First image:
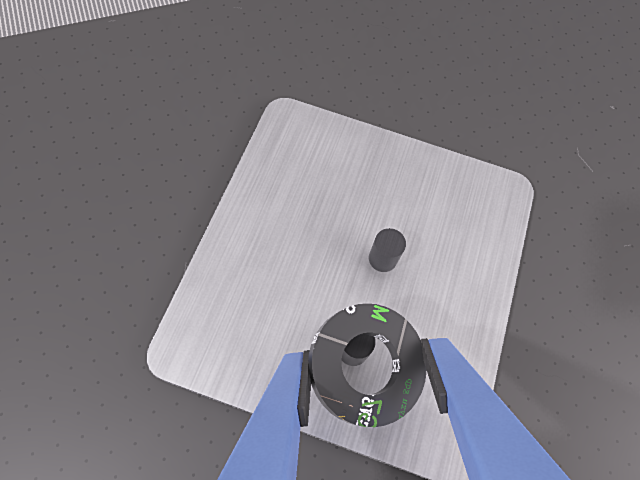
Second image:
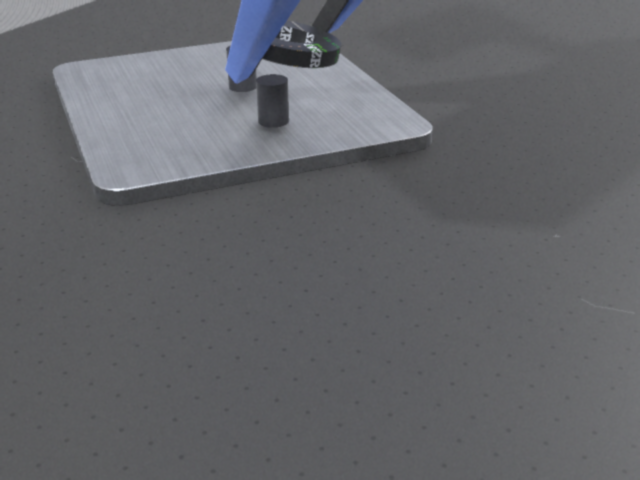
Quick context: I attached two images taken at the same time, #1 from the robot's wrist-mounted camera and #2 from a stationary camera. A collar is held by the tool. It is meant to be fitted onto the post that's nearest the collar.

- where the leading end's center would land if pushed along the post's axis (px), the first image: [359, 370]
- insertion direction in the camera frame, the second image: [0.01, 0.86, 0.52]
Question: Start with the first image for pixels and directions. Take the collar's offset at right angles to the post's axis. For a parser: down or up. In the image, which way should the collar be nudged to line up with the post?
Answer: up
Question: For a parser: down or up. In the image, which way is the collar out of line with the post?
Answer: down
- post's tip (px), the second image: [271, 79]
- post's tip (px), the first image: [358, 341]
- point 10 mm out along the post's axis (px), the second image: [270, 54]
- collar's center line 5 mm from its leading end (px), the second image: [290, 37]
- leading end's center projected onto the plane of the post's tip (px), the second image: [289, 86]
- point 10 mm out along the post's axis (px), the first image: [362, 335]
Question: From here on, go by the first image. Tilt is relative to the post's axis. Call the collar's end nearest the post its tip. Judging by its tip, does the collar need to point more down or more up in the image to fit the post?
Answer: down
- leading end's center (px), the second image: [287, 50]
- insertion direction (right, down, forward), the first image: [-0.07, 0.37, 0.93]
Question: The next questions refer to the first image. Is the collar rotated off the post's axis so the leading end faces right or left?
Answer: left
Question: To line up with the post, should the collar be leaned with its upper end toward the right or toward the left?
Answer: Its upper end should be leaned toward the left.
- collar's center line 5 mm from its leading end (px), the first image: [369, 363]
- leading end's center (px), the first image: [364, 364]
